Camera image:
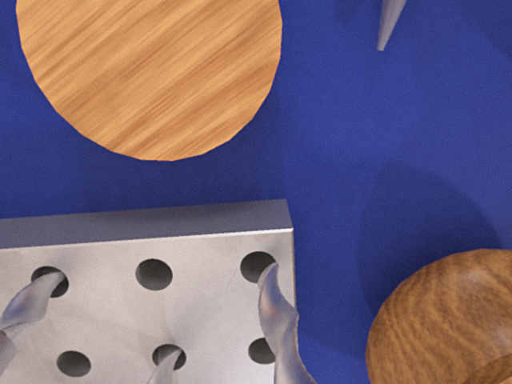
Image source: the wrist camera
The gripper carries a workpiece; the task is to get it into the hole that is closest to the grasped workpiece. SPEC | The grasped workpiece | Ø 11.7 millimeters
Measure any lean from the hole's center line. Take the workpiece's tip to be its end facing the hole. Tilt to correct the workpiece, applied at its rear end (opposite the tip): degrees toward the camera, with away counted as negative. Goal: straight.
2°

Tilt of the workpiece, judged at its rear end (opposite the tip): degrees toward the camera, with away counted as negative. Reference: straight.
-2°

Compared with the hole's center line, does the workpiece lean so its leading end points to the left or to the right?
Left

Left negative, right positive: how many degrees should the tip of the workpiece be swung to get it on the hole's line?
6°

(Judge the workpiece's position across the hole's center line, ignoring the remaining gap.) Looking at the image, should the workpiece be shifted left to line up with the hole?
Yes

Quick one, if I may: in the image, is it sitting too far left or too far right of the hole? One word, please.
right

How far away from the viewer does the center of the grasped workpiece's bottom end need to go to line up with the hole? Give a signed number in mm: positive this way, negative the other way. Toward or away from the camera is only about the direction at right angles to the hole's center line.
1

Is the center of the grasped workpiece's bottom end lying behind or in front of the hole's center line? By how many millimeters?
1 mm in front

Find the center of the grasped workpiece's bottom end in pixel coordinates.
(268, 276)

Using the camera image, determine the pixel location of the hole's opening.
(258, 267)

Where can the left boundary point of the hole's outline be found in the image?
(239, 268)

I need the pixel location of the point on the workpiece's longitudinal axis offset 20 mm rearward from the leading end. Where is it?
(278, 313)

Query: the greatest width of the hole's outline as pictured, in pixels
37

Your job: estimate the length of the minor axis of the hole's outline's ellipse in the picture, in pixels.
32

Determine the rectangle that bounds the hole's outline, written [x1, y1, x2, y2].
[239, 251, 277, 283]

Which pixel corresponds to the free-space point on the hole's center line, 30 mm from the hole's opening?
(261, 321)

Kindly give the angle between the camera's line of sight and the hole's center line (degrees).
31

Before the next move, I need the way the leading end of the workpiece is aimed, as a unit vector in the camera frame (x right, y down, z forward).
[-0.12, -0.37, 0.92]

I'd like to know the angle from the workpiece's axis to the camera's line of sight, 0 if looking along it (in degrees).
35

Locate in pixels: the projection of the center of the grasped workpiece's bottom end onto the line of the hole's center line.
(259, 278)

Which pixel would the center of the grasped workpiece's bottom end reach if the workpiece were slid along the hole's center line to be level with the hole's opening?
(267, 265)
